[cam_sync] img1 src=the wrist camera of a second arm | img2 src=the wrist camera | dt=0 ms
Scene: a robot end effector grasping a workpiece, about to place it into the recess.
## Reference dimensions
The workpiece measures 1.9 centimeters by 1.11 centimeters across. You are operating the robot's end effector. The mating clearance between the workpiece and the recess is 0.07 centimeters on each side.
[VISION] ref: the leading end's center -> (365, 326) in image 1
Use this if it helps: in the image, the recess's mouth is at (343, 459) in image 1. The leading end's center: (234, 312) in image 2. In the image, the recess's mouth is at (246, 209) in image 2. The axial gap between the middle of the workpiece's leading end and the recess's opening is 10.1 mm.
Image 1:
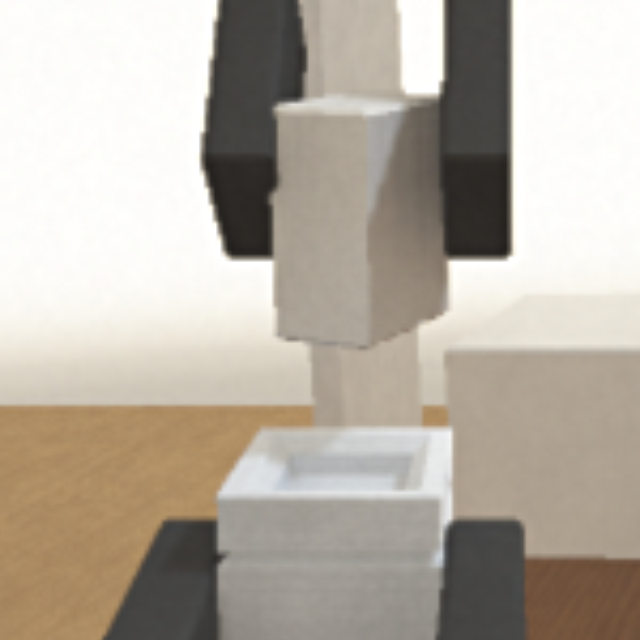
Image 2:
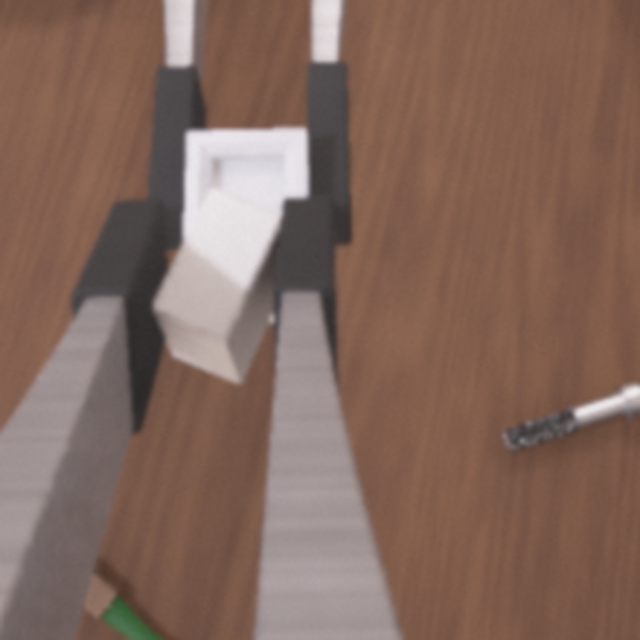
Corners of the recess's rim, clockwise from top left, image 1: (291, 436), (413, 436), (401, 485), (264, 485)
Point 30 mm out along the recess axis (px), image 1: (340, 153)
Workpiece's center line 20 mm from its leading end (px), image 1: (363, 142)
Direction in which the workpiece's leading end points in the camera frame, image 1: [0.00, 0.98, 0.18]
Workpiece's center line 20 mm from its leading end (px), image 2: (221, 271)
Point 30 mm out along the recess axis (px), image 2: (229, 149)
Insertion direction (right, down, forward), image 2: [0.00, 0.43, 0.90]
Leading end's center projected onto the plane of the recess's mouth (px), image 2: (240, 325)
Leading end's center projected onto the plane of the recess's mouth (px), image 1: (366, 418)
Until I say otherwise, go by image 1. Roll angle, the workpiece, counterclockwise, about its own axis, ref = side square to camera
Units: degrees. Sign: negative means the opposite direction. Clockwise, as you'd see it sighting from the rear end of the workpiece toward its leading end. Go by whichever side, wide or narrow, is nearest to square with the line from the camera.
-29
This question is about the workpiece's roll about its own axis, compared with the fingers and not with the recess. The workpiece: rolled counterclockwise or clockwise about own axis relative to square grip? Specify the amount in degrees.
Clockwise, 24°
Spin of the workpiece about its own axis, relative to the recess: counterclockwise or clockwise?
Clockwise
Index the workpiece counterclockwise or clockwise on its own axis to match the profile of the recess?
Counterclockwise
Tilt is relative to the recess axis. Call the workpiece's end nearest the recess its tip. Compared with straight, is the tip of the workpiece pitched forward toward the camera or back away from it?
The tip is pitched back away from the camera.
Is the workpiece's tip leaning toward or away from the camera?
It's leaning away from the camera.
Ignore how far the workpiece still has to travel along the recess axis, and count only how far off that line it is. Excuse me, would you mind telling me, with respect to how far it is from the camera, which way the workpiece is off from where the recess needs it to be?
Too far from the camera
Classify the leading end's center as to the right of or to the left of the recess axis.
Right
